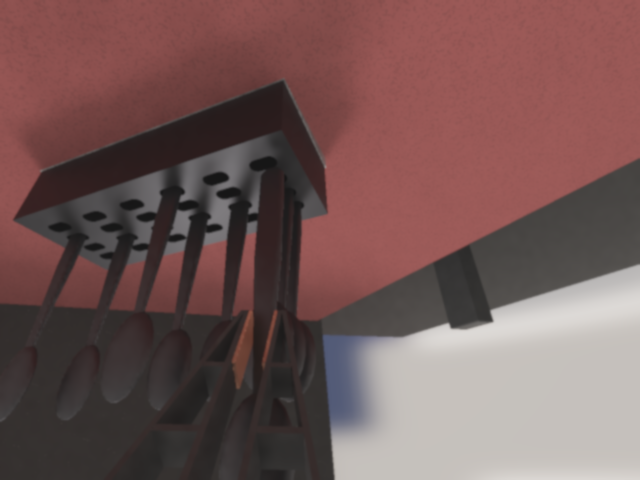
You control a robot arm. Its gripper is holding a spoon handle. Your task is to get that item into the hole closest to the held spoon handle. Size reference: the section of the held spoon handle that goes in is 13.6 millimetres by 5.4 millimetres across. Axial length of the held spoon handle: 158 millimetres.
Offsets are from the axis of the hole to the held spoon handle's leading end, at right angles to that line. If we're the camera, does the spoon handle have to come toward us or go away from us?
away from us

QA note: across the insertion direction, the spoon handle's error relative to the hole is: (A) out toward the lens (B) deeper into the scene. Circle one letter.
A

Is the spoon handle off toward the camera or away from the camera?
toward the camera

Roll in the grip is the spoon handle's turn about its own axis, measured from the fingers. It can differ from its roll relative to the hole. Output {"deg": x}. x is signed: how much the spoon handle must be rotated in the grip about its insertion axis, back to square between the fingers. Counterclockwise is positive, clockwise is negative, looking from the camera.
{"deg": -16}

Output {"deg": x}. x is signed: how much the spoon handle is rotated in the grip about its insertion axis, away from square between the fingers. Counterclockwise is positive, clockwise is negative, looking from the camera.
{"deg": 16}

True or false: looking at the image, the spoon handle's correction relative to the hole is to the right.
False
